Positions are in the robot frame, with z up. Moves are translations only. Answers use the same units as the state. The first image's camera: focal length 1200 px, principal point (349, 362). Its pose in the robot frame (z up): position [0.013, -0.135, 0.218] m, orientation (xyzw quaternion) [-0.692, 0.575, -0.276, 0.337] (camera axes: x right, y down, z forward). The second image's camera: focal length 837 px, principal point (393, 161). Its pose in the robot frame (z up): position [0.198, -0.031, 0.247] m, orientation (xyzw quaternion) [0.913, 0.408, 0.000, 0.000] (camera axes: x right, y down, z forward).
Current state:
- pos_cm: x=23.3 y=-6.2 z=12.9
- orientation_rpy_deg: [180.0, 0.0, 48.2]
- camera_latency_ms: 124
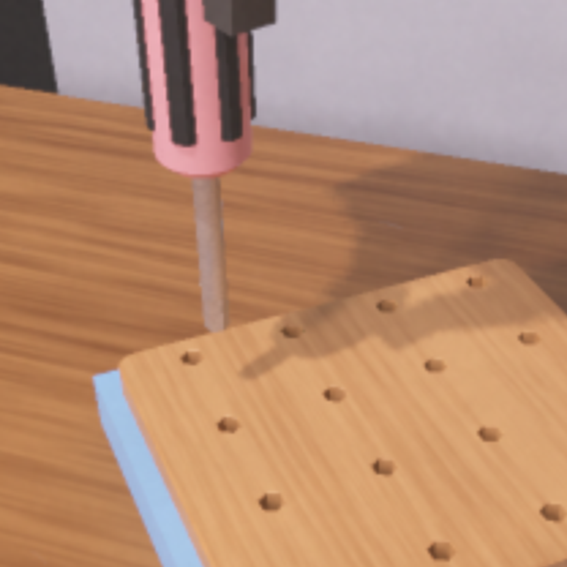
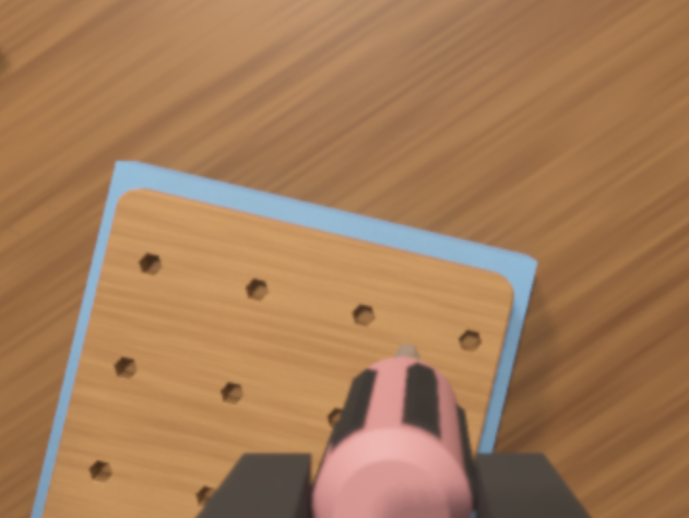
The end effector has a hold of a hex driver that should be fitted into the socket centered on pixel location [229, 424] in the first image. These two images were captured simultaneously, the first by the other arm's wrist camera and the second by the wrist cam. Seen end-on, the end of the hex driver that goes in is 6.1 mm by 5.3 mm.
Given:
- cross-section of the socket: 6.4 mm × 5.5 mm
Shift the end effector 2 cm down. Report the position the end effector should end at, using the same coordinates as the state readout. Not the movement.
x=23.3 y=-6.2 z=10.9

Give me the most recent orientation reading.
[180.0, 0.0, 48.2]
